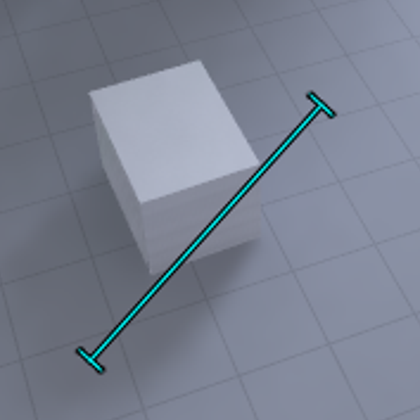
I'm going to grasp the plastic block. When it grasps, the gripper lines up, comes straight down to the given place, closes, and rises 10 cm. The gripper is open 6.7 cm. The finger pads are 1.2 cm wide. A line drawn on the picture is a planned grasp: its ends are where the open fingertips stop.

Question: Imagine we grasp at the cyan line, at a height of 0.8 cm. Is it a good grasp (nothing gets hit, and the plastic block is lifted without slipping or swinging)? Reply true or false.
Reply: false
